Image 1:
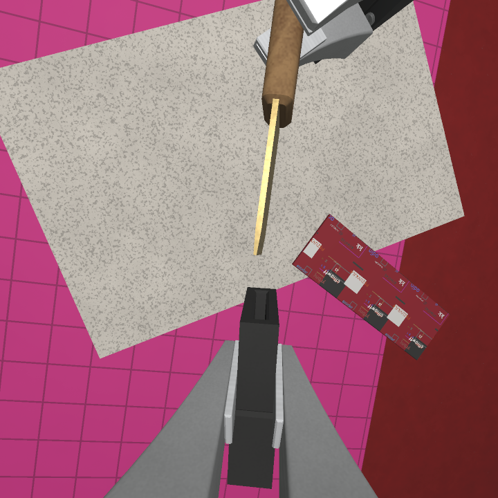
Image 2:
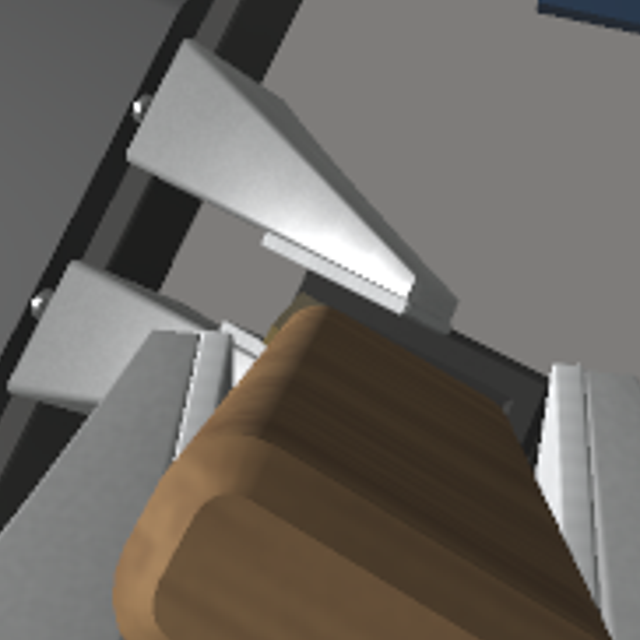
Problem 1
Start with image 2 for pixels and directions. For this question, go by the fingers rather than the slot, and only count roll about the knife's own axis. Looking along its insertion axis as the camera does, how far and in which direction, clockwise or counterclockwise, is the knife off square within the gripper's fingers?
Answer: It's 24.1° clockwise off square in the fingers.

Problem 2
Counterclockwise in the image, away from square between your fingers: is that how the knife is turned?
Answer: No

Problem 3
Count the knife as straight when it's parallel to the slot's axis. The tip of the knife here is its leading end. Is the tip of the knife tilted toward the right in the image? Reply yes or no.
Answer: no

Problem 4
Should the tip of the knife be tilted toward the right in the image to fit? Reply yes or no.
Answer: yes

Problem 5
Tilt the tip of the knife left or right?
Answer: Right

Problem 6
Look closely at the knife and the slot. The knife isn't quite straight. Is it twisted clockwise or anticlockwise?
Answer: clockwise

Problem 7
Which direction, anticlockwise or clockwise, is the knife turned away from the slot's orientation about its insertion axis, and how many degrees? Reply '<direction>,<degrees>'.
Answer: clockwise,3.8

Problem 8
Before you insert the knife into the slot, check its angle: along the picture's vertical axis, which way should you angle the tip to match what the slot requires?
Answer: Down

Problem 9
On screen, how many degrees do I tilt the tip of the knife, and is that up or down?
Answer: 8.5°, down

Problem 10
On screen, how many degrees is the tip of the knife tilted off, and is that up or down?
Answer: 8.5°, up

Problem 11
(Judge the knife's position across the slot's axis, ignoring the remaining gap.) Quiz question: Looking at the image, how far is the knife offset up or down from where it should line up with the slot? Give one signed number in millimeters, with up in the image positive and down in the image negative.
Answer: +1.9 mm

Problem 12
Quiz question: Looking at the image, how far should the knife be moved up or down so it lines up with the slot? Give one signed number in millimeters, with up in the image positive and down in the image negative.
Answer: -1.9 mm

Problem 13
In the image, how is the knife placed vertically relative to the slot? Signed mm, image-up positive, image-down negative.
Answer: +1.9 mm
